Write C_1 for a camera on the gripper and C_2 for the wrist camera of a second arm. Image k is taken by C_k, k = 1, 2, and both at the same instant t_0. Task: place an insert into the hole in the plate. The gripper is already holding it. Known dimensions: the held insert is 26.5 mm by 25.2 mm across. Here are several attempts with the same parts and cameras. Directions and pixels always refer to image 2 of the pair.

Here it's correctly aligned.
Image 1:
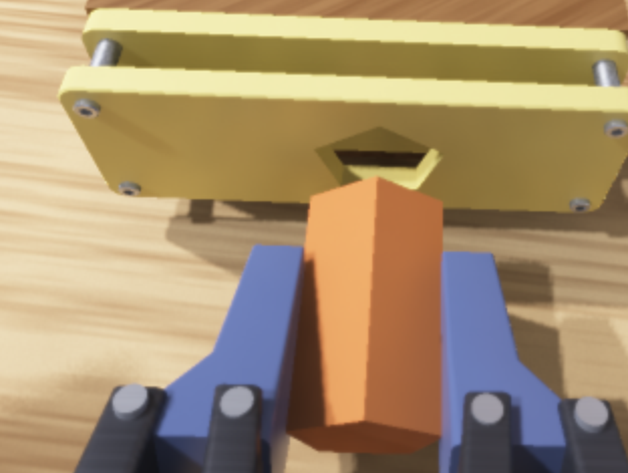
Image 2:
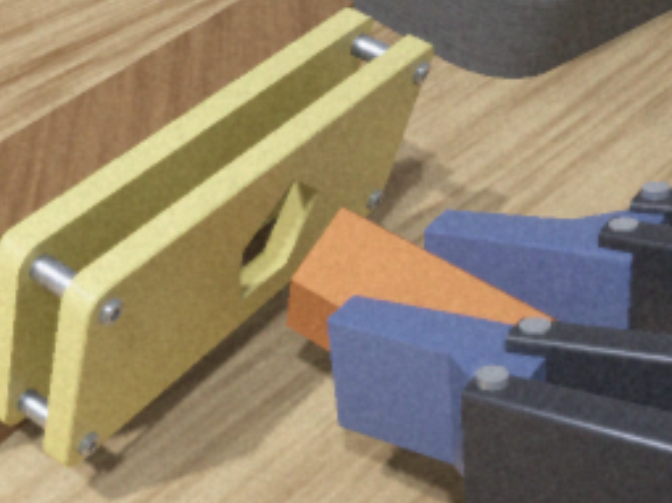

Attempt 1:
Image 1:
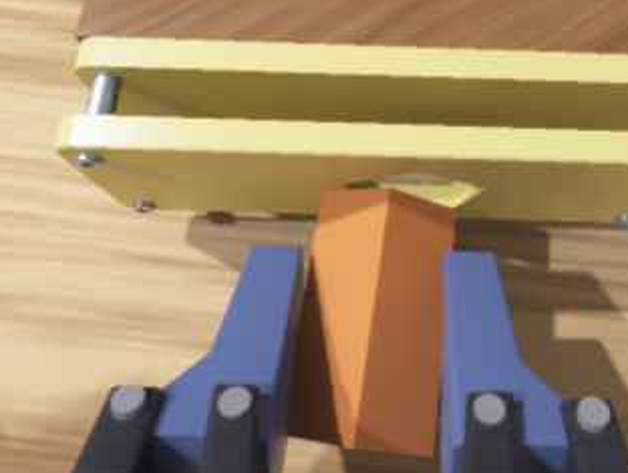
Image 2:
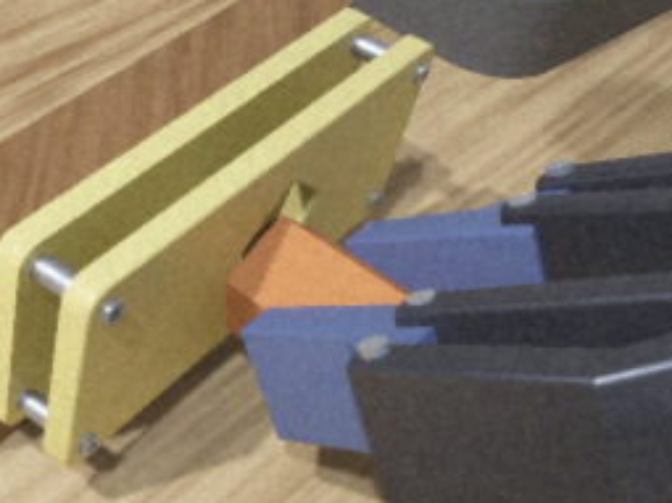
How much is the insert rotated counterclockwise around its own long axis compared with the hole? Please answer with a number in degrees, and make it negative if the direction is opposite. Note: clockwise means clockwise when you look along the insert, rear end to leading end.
0
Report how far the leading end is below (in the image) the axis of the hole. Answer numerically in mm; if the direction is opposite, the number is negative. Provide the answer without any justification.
+6.6
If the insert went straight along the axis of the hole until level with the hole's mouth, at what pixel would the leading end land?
[258, 266]

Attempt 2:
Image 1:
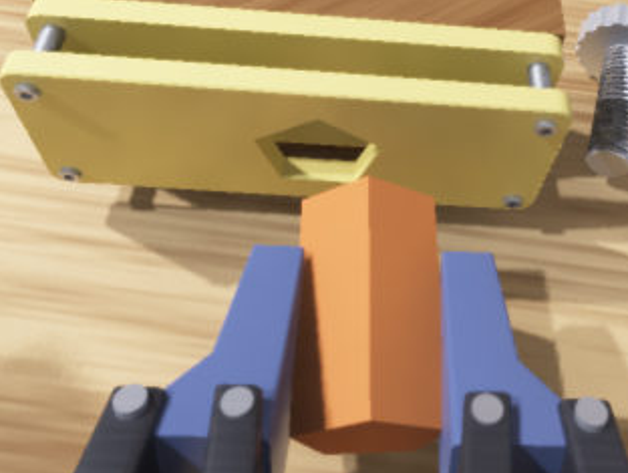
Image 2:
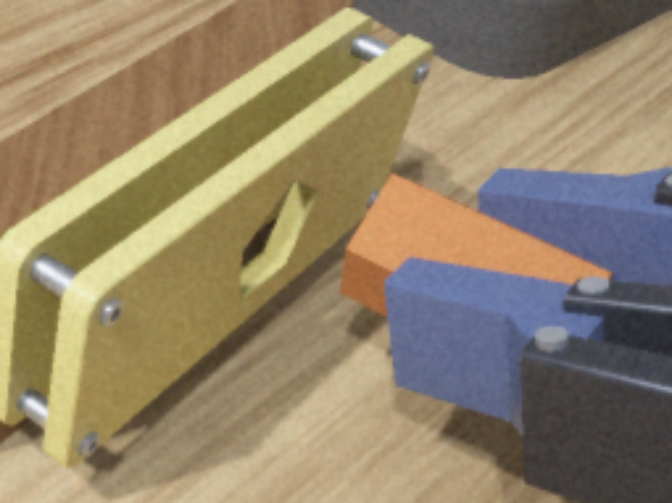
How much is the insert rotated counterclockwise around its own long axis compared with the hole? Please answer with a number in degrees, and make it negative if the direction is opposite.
+3
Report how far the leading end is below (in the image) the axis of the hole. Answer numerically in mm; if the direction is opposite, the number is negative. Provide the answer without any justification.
-10.3
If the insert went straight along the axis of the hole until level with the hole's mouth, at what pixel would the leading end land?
[312, 197]

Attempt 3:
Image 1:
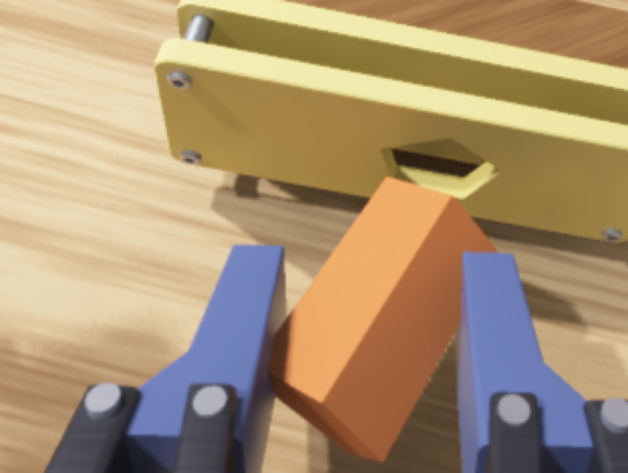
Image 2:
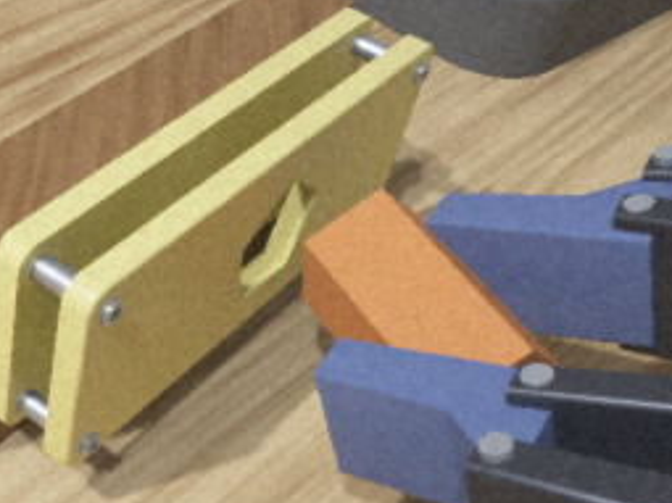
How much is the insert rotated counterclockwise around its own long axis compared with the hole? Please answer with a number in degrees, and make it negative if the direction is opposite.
-1
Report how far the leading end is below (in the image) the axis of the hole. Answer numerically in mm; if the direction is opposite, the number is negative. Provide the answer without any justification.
-5.9
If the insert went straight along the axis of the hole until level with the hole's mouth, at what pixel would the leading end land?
[285, 207]

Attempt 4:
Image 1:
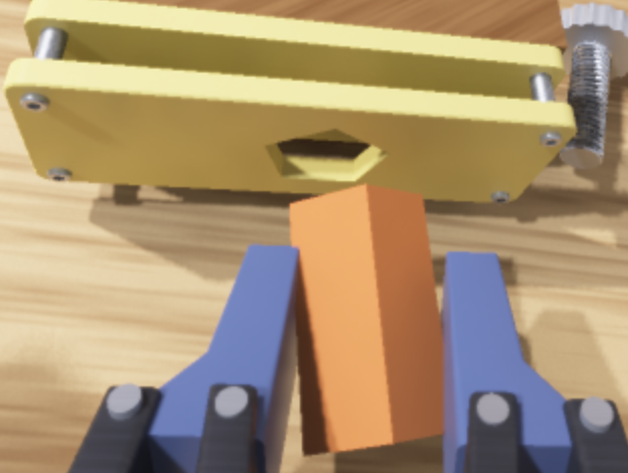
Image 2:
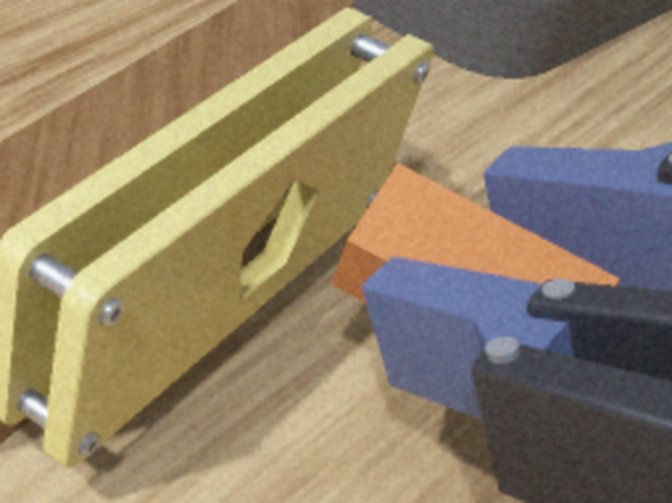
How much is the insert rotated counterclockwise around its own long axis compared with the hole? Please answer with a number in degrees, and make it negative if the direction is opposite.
+1
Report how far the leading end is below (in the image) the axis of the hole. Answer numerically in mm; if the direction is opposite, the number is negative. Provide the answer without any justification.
-11.4
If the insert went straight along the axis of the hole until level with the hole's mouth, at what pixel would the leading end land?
[302, 184]
